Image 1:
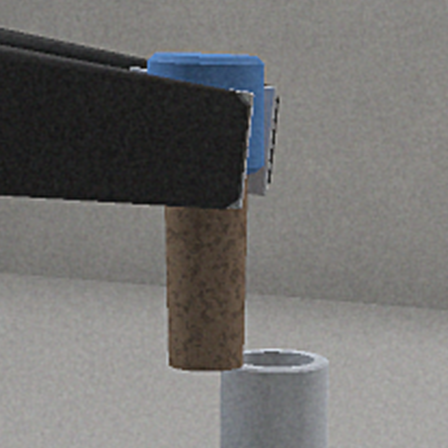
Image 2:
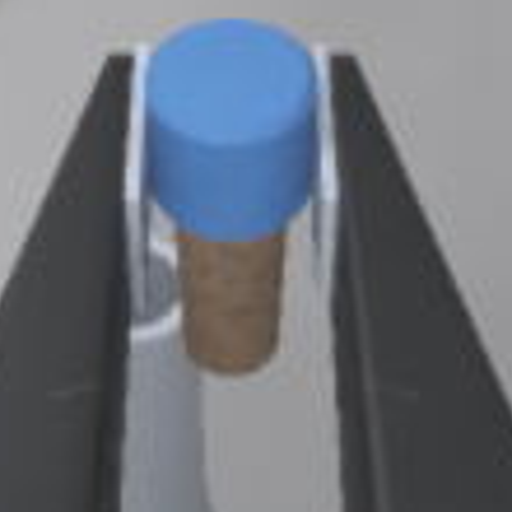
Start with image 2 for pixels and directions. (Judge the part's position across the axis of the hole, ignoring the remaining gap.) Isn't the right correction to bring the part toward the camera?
No
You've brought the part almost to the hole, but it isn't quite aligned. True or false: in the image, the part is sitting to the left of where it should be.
False
